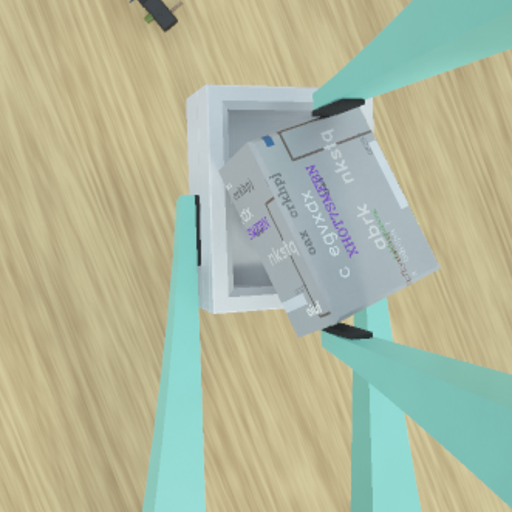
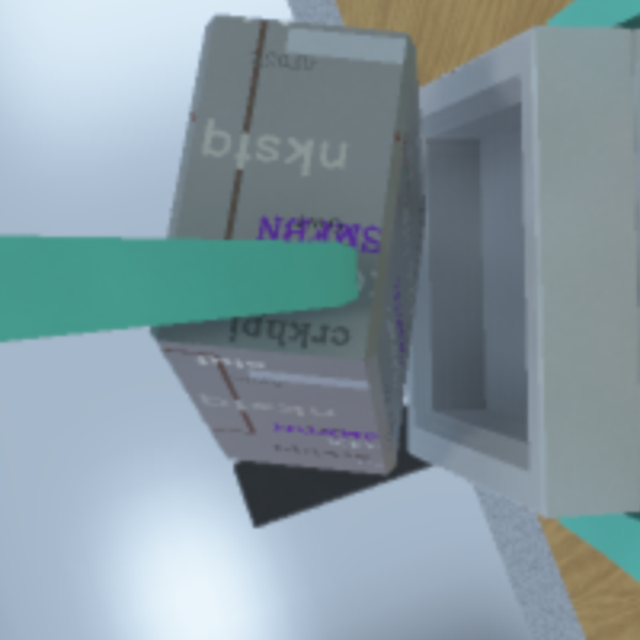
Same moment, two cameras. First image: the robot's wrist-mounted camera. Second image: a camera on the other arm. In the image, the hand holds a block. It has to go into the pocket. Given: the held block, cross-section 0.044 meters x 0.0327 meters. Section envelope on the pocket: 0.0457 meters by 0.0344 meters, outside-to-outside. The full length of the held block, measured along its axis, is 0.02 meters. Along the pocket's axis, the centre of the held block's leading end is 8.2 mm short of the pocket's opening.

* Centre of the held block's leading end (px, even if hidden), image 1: (309, 231)
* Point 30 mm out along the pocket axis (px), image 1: (344, 192)

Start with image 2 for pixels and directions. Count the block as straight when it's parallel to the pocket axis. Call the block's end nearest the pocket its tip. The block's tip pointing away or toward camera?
toward

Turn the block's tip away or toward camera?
away
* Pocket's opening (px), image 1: (296, 197)

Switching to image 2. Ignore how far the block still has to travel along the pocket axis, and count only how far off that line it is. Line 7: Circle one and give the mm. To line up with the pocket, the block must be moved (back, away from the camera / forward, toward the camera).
Back, away from the camera, 9 mm

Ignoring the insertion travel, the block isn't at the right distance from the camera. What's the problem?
It's too close to the camera.
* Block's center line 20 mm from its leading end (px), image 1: (349, 206)
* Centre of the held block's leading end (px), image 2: (405, 275)
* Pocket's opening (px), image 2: (459, 274)
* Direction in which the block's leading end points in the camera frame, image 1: [-0.42, 0.29, 0.86]

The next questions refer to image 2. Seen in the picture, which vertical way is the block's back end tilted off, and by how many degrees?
Up, 7°

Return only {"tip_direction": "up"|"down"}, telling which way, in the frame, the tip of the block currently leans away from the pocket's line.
{"tip_direction": "down"}
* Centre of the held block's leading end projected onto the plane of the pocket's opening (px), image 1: (297, 231)
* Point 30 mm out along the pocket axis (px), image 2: (186, 280)

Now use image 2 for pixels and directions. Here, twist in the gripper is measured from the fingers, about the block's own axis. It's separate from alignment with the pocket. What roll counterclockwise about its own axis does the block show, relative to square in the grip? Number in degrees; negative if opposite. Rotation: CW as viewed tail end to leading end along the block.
19
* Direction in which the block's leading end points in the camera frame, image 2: [1.00, 0.10, 0.00]
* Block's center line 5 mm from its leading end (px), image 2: (357, 270)

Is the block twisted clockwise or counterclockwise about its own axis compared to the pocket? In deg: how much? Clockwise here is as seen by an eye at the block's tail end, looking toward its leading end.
Counterclockwise, 20°
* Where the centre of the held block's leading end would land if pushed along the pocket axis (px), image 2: (480, 273)

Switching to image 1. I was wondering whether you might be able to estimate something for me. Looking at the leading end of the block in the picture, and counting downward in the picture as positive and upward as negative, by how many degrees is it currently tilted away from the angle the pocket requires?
+17°

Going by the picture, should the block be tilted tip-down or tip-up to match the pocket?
tip-up
